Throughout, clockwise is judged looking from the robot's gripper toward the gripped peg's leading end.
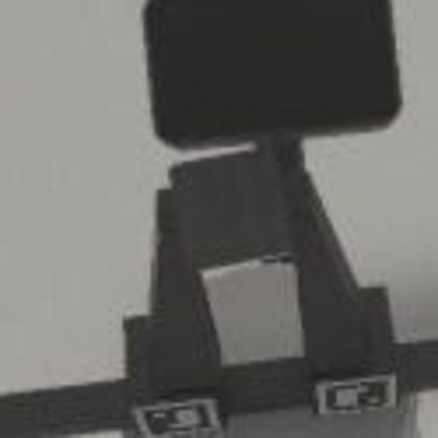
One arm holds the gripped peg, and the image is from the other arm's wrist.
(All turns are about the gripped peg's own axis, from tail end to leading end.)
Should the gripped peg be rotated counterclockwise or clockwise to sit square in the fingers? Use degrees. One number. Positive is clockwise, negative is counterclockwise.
-4
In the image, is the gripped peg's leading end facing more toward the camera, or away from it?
Toward
